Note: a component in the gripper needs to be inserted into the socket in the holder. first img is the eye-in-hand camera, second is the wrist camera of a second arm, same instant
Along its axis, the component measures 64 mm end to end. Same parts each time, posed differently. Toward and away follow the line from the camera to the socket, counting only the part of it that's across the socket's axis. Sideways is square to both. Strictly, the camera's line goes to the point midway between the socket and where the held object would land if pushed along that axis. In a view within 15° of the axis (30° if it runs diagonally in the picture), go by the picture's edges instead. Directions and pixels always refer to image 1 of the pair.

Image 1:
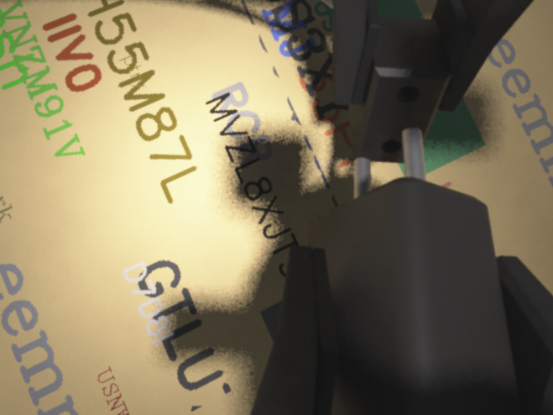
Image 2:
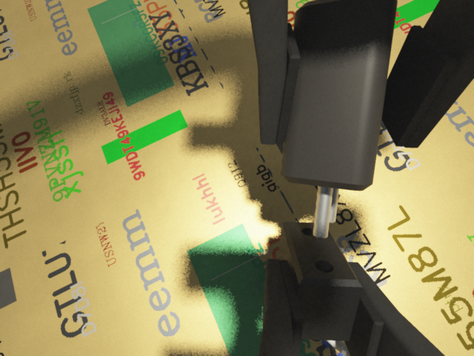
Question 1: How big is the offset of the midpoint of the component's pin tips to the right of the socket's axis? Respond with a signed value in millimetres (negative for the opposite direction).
-4
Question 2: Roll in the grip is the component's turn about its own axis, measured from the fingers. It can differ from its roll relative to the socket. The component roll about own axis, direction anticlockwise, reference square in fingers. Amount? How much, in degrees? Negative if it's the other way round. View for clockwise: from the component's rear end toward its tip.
-26
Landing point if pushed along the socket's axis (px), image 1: (383, 131)
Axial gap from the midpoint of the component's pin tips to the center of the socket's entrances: 5 mm

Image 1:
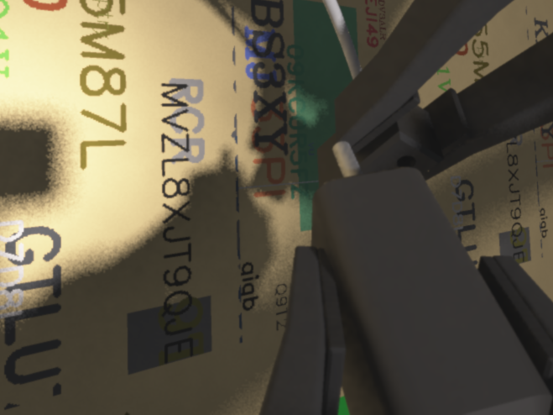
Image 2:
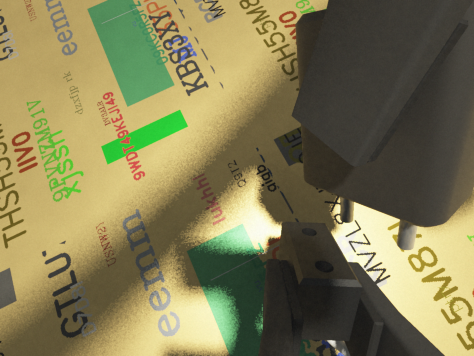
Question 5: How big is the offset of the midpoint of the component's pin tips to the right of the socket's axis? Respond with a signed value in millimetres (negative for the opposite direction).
-11
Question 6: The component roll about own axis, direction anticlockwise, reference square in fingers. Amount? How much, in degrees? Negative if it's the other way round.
4
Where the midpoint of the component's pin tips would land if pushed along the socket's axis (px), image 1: (336, 154)
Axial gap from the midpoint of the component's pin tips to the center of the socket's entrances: 7 mm

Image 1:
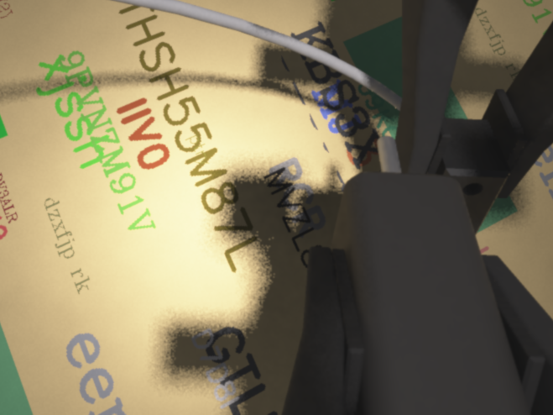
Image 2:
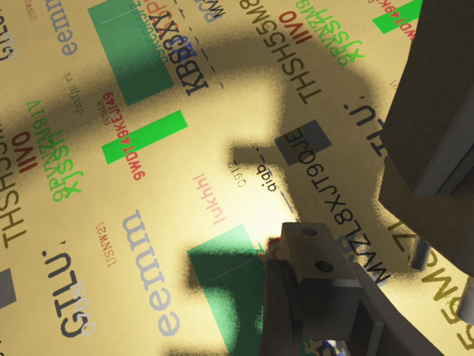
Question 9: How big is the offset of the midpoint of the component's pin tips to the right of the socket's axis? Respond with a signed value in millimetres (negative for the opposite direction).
-19
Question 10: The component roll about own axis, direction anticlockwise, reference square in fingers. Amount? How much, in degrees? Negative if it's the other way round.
0
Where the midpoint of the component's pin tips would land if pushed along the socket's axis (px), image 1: (378, 163)
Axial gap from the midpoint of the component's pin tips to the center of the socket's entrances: 1 mm

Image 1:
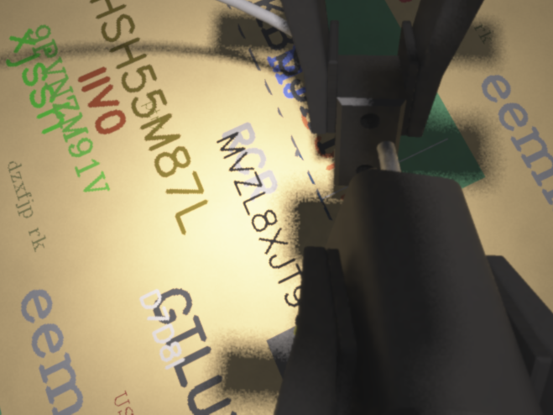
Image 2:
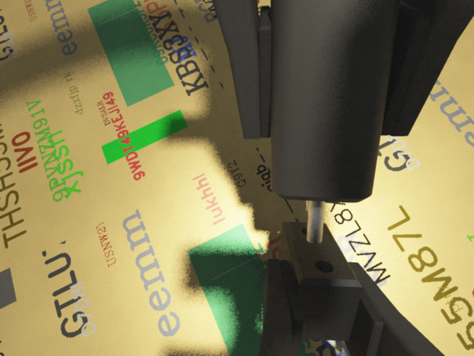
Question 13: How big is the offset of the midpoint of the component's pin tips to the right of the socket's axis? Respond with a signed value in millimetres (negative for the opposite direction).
1
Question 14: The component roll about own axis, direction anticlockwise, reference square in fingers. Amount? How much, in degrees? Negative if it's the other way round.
-7
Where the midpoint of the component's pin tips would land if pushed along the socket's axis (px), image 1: (373, 151)
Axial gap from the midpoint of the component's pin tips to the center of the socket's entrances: 8 mm

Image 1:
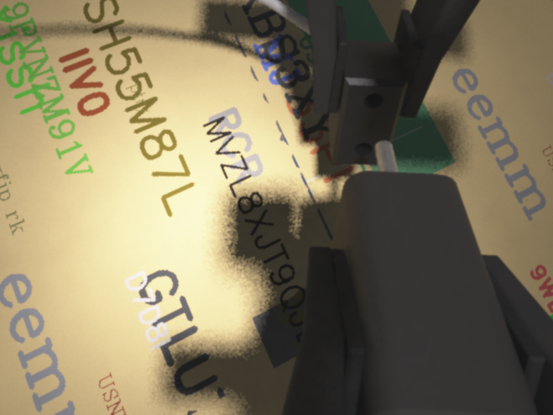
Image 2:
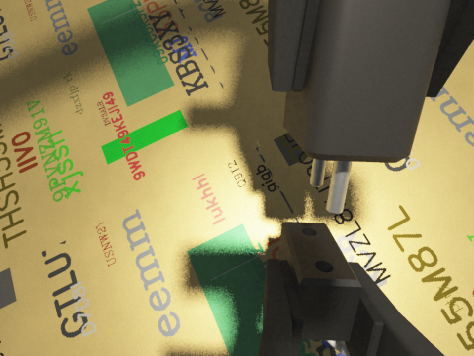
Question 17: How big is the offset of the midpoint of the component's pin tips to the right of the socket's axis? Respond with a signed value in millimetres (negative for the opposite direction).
0
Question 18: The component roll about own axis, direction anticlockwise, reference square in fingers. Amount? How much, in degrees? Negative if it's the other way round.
0
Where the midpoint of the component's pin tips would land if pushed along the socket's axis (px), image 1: (368, 126)
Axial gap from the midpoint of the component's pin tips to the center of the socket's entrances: 18 mm

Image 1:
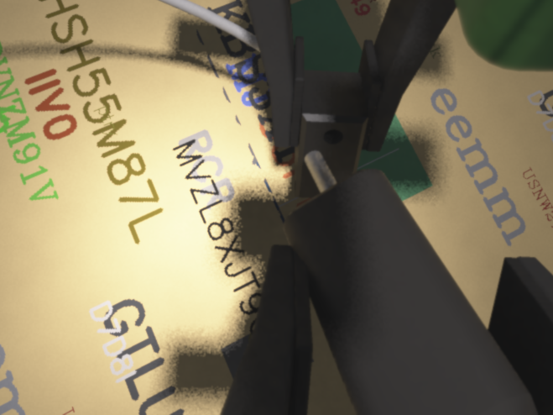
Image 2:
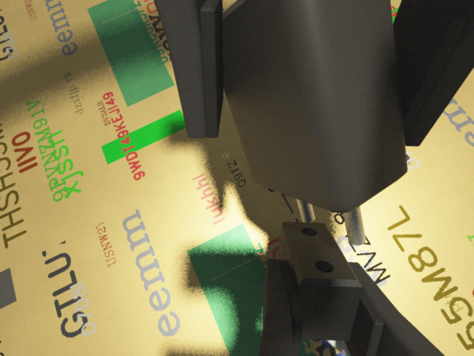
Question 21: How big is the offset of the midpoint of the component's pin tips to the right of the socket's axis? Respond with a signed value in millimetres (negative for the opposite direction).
-1
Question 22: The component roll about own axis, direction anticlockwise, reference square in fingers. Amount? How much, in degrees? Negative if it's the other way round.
30
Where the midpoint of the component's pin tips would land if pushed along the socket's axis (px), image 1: (324, 149)
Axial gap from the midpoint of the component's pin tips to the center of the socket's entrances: 10 mm
